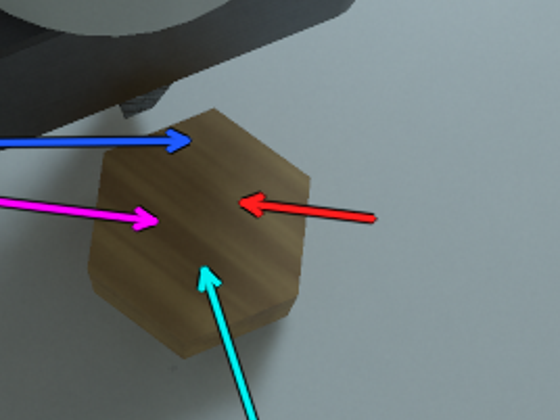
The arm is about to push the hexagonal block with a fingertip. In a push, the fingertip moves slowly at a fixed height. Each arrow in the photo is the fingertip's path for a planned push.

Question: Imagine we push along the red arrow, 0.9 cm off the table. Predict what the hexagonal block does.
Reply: It slides, and turns counterclockwise by about 25° (seen from above).
